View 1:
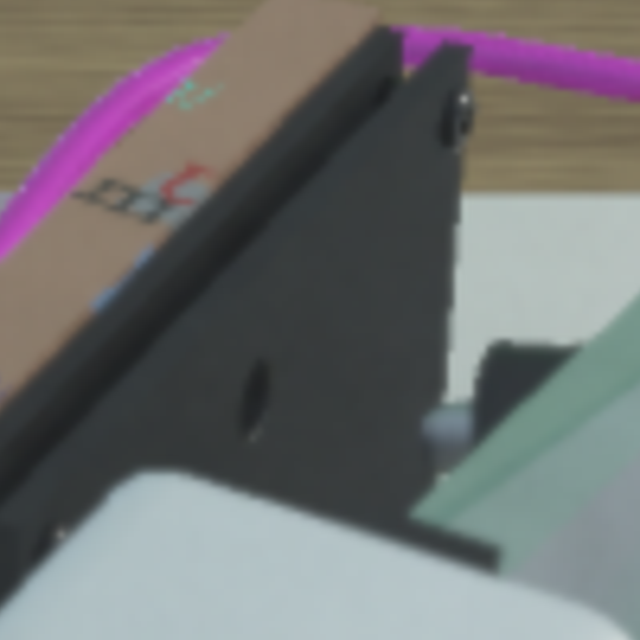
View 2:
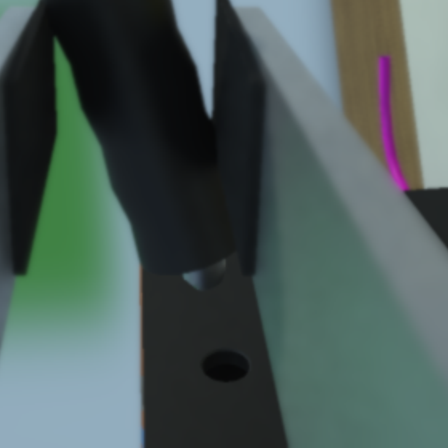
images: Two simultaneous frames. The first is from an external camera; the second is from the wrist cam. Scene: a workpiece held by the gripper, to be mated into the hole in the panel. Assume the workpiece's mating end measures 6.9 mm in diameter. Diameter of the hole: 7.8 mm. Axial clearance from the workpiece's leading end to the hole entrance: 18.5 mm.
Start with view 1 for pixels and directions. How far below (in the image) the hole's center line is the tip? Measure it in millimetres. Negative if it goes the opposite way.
0

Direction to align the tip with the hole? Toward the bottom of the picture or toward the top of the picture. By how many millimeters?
0 mm

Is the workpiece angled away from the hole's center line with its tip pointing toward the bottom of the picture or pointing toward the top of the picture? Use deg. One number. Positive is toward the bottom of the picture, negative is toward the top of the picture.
+14

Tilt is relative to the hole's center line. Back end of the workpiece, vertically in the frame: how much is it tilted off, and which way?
14°, up

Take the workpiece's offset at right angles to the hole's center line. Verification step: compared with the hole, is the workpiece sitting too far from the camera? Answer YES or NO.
NO
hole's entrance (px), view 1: (255, 400)
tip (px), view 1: (429, 439)
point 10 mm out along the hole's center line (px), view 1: (355, 424)
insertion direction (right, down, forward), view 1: [-0.94, -0.24, 0.23]
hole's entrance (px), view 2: (225, 364)
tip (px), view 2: (208, 281)
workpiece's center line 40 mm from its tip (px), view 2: (122, 43)
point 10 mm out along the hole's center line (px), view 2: (223, 313)
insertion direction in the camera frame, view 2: [0.08, 0.95, 0.31]
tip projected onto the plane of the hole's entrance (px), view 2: (214, 379)
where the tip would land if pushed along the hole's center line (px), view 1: (242, 395)

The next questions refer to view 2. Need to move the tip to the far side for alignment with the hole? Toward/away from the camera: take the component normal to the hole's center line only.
yes

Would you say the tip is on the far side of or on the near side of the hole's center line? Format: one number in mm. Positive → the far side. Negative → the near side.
-4

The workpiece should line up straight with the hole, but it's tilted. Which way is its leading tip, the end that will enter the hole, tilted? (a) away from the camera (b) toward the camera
b

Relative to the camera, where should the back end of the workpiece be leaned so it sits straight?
Toward the camera
